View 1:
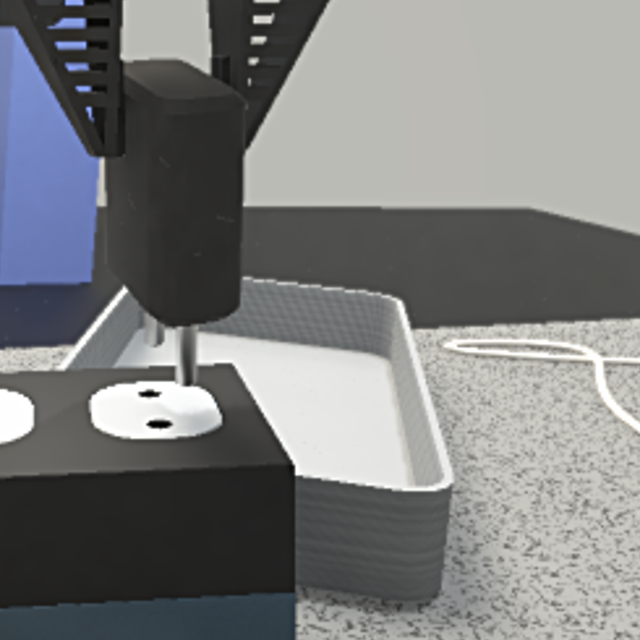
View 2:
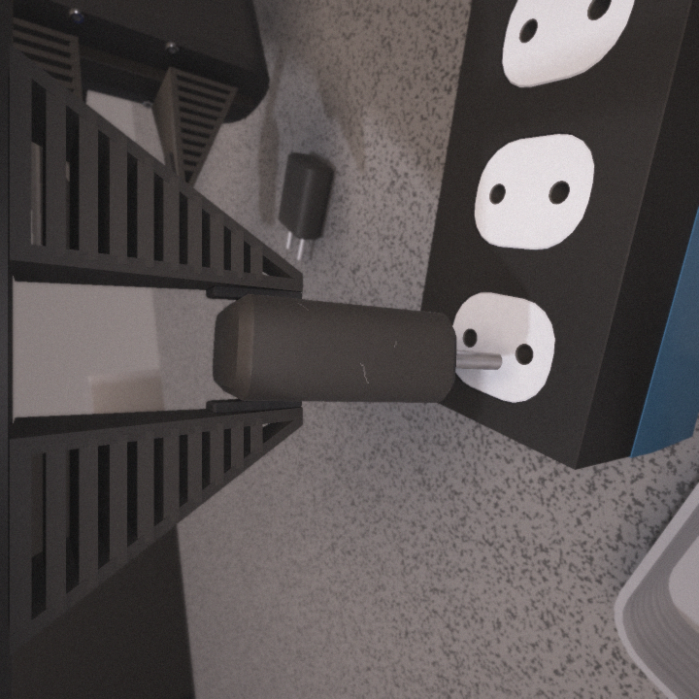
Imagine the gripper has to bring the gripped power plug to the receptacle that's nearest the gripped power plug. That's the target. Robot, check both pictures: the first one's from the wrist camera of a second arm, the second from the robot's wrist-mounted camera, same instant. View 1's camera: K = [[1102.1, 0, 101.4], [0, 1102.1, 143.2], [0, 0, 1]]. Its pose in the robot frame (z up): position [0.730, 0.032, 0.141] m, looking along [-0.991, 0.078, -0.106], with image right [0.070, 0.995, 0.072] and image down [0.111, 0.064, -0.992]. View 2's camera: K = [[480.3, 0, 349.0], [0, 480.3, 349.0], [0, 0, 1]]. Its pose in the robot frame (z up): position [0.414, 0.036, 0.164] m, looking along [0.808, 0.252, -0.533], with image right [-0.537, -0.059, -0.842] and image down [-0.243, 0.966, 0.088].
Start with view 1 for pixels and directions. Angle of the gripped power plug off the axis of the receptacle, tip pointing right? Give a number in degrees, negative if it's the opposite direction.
-0.9

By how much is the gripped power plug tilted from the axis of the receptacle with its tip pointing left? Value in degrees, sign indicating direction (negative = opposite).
0.9

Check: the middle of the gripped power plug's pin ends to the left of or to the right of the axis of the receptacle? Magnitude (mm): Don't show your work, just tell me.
3.5 mm right

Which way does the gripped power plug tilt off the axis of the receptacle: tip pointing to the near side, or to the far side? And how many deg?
11.0° to the far side

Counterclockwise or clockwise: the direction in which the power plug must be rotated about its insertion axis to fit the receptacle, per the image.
clockwise

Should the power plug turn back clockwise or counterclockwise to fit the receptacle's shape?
clockwise

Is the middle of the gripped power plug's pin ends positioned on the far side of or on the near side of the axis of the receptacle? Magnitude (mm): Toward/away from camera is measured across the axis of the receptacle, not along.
2.0 mm to the far side

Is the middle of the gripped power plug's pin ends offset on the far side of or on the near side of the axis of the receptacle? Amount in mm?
2.0 mm to the far side
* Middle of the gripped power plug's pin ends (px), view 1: (169, 362)
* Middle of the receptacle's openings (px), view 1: (154, 408)
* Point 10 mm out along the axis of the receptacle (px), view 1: (153, 363)
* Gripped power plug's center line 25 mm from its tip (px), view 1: (170, 257)
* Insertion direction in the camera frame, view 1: [0.02, 0.99, 0.11]
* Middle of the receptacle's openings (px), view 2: (495, 345)
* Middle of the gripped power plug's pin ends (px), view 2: (473, 360)
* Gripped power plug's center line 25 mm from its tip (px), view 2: (388, 356)
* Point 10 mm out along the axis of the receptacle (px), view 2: (470, 345)
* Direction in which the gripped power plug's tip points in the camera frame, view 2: [0.92, 0.05, 0.39]
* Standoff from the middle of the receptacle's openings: 9.6 mm
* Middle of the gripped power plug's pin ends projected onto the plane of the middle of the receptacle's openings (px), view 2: (497, 360)
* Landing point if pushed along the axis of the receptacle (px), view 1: (170, 405)

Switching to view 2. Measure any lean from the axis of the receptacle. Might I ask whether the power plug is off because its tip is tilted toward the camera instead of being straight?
Yes

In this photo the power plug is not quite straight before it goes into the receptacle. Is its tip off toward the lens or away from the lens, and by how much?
Toward the lens, 10.5°
